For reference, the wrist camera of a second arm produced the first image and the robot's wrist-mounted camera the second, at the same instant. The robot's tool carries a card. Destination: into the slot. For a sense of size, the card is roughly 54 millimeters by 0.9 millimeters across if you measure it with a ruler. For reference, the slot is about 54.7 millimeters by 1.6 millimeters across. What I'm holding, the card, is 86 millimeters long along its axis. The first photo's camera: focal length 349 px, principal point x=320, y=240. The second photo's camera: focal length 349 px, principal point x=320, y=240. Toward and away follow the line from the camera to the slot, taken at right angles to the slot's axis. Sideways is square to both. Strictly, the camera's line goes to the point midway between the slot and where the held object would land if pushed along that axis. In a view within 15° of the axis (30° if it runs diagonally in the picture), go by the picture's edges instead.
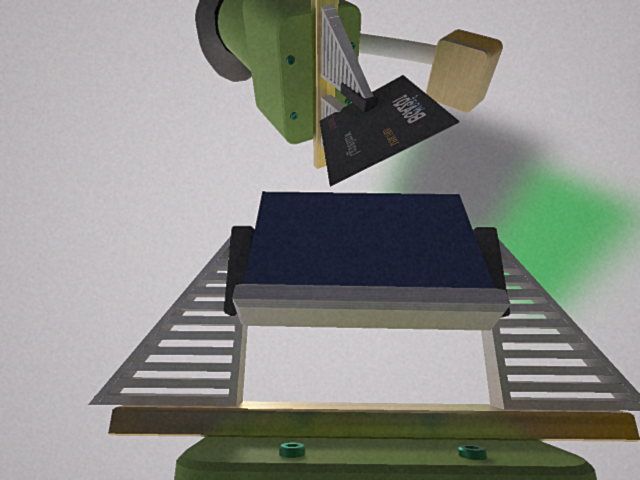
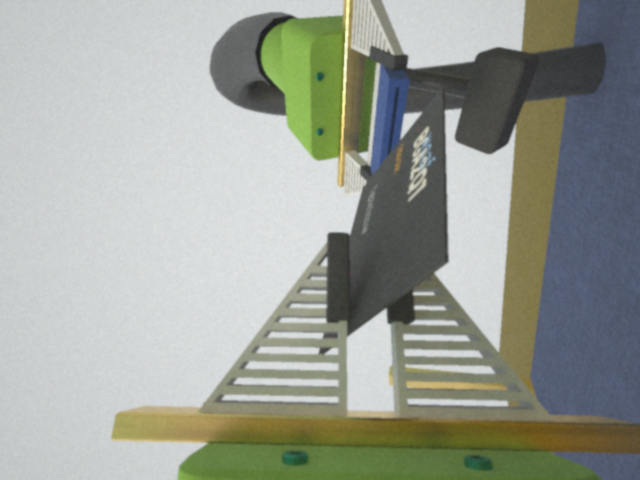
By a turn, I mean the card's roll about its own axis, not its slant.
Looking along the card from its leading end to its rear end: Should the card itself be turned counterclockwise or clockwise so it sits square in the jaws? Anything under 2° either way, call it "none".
Clockwise
